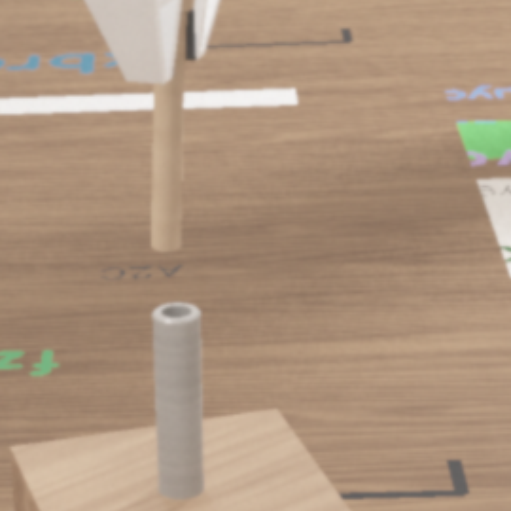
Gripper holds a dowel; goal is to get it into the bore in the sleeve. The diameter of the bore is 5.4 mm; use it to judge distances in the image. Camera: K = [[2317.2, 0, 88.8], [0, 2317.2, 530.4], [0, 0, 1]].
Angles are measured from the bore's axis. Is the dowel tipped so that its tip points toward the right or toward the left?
Its tip points toward the left.
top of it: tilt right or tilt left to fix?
left
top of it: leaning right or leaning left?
right
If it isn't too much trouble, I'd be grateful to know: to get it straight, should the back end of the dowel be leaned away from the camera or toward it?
Away
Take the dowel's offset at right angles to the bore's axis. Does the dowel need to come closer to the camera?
No.
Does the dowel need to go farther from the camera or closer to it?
Farther from the camera, by 3 mm.
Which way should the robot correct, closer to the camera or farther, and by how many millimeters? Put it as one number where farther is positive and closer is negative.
+3 mm
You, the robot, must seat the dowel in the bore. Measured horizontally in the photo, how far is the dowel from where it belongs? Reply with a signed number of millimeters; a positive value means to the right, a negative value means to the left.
-1 mm
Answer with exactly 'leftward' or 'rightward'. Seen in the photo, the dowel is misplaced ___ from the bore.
leftward
